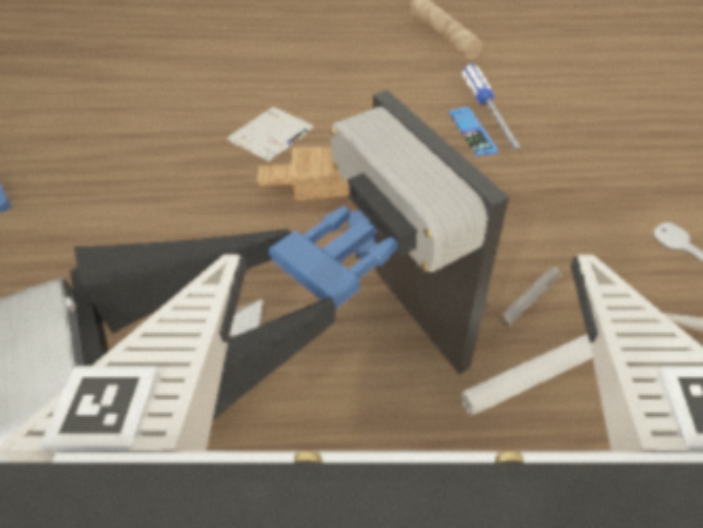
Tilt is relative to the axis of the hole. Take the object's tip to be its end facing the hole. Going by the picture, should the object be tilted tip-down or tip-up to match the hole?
tip-down

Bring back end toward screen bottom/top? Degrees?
Toward screen top, 11°

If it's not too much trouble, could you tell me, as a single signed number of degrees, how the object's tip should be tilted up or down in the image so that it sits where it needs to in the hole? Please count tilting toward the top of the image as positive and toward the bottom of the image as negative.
-11°

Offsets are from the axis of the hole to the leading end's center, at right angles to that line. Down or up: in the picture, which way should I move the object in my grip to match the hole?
up

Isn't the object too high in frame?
No

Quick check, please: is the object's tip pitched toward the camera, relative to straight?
No

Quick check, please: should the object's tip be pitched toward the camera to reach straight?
Yes

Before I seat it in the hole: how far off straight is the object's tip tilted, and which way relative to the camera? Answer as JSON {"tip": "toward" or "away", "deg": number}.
{"tip": "away", "deg": 7}
